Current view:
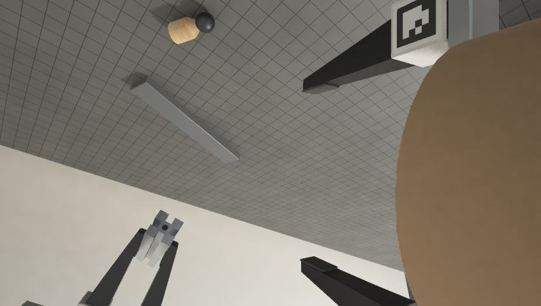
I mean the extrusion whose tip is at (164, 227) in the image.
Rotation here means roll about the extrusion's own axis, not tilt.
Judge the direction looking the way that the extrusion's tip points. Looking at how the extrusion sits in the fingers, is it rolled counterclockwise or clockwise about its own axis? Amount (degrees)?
7 degrees counterclockwise
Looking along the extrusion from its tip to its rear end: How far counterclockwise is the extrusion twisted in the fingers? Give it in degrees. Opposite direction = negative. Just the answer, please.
-7
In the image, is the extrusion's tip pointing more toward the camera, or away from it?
Toward
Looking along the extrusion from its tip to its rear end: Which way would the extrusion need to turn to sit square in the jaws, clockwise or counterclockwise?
Counterclockwise
